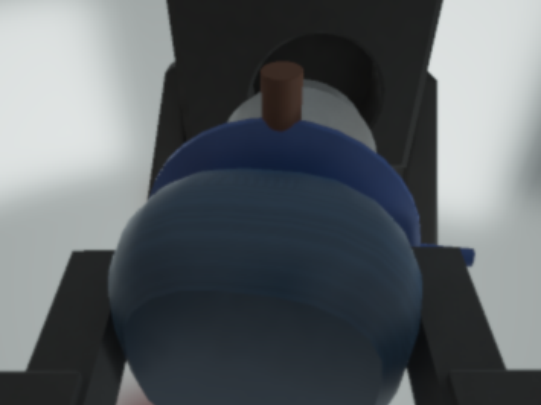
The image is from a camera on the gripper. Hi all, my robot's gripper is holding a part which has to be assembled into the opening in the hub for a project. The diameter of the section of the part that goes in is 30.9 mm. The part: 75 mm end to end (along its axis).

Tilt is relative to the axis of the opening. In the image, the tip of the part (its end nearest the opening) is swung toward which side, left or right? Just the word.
right
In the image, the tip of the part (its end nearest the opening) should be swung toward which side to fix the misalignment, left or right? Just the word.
left
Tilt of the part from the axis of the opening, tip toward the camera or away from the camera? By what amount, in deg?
1.7° away
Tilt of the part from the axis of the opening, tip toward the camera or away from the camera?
away
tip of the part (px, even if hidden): (303, 128)
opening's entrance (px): (315, 102)
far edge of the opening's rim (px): (321, 157)
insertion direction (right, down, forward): [0.01, -0.73, 0.68]
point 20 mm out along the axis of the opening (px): (320, 141)
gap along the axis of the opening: 14 mm
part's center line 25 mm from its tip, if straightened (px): (308, 188)
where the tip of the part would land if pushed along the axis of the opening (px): (300, 102)
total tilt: 8.8°
